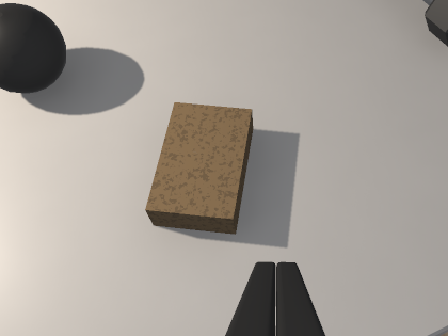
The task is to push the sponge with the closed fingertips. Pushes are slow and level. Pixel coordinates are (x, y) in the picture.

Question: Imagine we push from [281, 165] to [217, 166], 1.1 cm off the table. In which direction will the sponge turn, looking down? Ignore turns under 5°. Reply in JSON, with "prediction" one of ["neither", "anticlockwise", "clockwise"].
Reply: {"prediction": "neither"}
